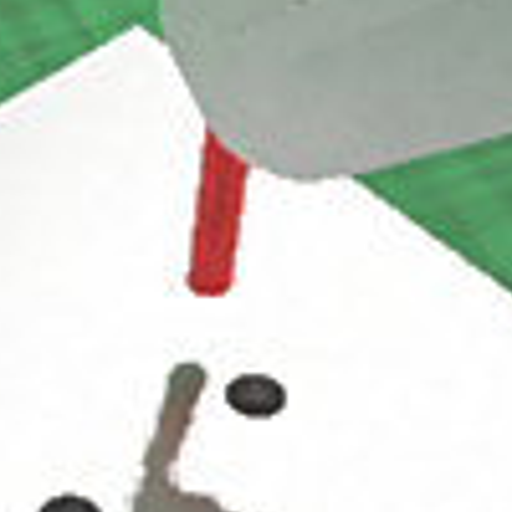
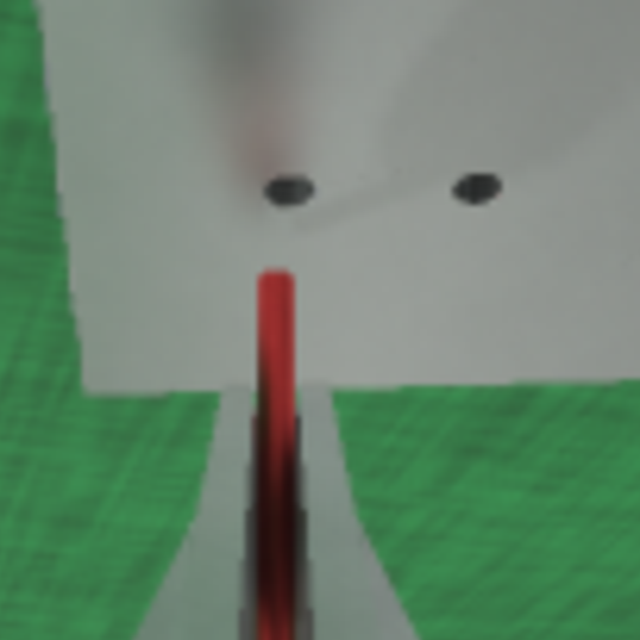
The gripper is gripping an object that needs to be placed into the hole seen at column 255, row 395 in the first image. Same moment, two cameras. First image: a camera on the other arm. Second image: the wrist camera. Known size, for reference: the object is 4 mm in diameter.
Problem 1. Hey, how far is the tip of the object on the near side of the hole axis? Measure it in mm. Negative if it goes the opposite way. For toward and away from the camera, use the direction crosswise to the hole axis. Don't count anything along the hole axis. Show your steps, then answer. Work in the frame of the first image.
The first image: tip at [209, 284], hole at [255, 395]
The second image: tip at [276, 279], hole at [289, 192]
Let g be the gap along the axis, d the offset away from the first image's camera, and s the offset to the right in the first image
s ≈ -4.9 mm
In the first image it looks 8.3 mm out along the axis: 0.69 g + 0.72 d + 0.01 s = 8.3
In the second image it looks -2.1 mm across the axis (right is positive): -0.82 d - 0.58 s = -2.1
Solving: g = 5.8 mm, d = 6.0 mm
=> -6.0
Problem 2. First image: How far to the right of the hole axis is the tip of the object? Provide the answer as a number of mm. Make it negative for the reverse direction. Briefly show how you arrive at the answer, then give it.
Tip at [209, 284], hole at [255, 395]
Gap along the axis ≈ 5.7 mm
Pushed straight in, it lands at [202, 334]
Its miss has a component of 60.8 px left
Scale that way ≈ 12.46 px/mm
Offset = 60.8 / 12.46 = 4.9 mm
=> -4.9
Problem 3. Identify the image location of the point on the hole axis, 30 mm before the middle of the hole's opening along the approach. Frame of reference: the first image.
[300, 102]
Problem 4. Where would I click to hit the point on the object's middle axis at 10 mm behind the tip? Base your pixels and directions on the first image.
[222, 184]
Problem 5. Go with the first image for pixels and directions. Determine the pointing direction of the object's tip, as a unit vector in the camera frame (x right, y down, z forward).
[0.01, 0.63, 0.78]
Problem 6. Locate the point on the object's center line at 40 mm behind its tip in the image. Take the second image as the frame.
[276, 632]
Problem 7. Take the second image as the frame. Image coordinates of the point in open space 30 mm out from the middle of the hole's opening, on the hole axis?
[308, 440]
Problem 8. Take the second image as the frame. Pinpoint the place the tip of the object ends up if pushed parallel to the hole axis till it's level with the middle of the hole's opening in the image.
[273, 236]
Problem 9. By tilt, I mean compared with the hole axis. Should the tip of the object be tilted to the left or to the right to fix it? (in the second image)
The tip should be tilted to the left.
